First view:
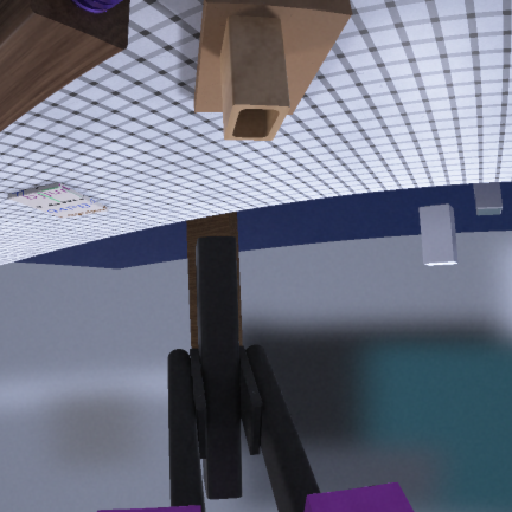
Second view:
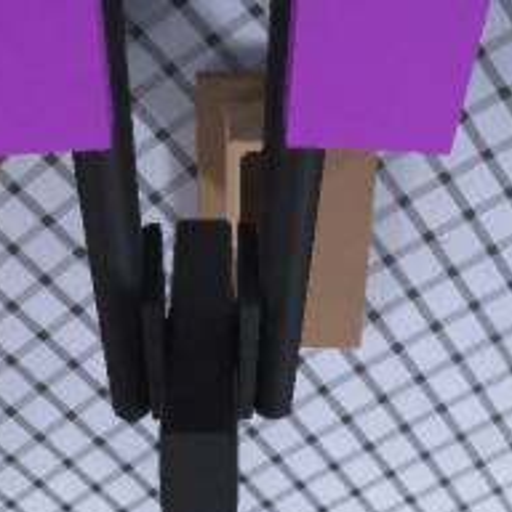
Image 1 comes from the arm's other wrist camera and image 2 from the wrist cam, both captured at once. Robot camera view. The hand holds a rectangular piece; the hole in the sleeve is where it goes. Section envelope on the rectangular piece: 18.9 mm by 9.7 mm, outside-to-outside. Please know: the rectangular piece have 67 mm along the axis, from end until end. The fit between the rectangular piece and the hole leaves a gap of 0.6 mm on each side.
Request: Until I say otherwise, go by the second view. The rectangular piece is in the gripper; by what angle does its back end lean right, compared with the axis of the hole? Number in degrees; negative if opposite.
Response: -1

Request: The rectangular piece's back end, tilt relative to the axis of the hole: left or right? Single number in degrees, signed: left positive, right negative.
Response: 1

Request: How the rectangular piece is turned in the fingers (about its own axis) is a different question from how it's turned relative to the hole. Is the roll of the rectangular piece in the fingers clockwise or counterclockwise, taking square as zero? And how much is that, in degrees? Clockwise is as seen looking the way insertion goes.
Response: 0 degrees
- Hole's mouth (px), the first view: [254, 124]
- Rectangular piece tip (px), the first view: [214, 242]
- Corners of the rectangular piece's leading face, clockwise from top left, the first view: [198, 236], [236, 236], [228, 248], [195, 248]
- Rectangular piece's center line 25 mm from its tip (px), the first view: [217, 335]
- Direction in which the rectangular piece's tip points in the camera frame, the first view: [-0.03, -1.00, -0.08]
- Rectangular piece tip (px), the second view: [204, 266]
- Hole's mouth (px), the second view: [266, 195]
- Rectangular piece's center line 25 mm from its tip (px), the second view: [202, 332]
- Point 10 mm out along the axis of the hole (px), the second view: [269, 213]
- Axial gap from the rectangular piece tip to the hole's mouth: 35 mm
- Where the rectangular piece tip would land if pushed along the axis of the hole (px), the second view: [203, 198]
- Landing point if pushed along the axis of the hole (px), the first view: [209, 124]

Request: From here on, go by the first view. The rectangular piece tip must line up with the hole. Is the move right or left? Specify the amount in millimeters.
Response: 13 mm right

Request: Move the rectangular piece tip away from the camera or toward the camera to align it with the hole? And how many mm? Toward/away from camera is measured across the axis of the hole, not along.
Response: 1 mm away

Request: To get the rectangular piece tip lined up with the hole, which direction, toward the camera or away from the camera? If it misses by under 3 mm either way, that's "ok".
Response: ok
